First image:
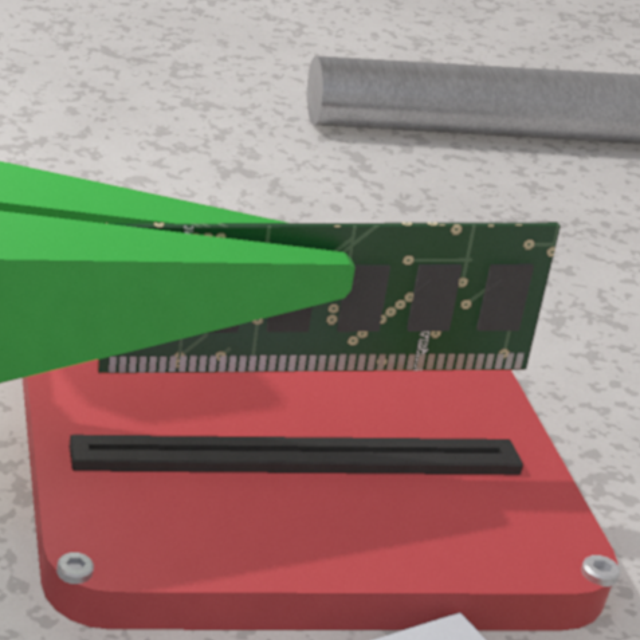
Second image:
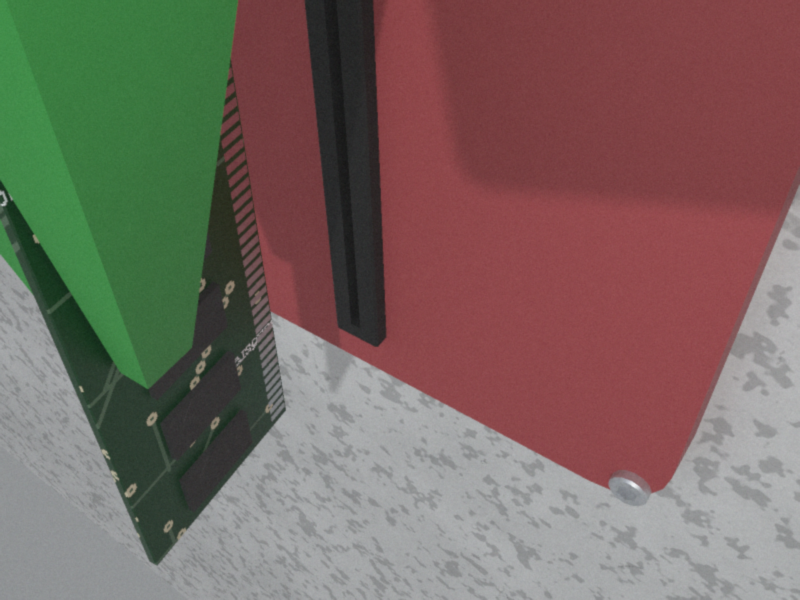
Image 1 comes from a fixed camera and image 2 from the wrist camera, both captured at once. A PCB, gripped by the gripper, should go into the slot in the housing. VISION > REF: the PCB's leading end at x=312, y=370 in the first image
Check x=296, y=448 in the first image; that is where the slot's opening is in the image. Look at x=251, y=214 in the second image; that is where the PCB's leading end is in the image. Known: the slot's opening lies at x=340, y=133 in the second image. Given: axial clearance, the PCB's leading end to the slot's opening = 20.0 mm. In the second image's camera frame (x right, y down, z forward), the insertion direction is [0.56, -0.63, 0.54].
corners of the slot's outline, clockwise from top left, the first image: x=96, y=443, x=492, y=447, x=495, y=453, x=97, y=449
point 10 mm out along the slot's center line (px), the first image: x=304, y=410
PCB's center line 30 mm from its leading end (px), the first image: x=332, y=236
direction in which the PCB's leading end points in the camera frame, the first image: [-0.02, 0.85, 0.53]
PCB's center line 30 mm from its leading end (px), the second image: x=92, y=368
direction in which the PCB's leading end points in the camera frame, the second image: [0.51, -0.64, 0.57]
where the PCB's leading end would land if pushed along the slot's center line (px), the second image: x=340, y=133
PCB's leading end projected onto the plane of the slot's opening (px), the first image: x=297, y=448
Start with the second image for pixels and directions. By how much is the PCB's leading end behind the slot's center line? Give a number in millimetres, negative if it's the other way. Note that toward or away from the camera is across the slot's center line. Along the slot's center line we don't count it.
0
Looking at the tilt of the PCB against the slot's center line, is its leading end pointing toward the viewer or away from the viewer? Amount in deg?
away, 3 deg
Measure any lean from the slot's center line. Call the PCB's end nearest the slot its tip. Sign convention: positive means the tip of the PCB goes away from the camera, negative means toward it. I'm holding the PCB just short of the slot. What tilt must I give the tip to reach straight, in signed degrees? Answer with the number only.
-3
